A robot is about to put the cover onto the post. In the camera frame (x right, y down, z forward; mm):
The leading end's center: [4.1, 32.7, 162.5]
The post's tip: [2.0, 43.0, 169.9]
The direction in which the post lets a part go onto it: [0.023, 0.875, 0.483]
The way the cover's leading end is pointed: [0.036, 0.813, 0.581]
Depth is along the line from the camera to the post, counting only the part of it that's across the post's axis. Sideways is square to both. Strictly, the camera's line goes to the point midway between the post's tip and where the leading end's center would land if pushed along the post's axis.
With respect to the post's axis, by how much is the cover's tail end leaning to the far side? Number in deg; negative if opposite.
-7

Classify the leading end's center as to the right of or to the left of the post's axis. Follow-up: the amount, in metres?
Right, 0.0024 m

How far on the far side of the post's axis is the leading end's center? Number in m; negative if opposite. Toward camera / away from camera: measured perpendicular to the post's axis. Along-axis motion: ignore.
-0.0015

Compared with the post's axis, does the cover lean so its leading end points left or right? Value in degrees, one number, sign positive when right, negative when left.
1
